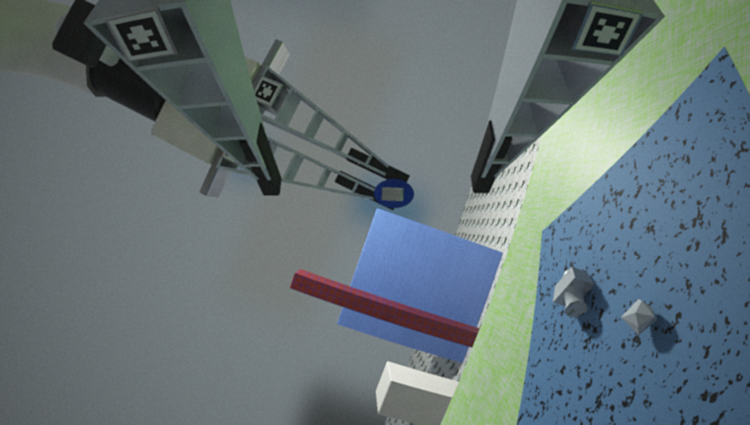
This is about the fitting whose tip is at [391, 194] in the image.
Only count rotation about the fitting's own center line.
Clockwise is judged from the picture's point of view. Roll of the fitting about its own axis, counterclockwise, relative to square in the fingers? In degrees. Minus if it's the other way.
23
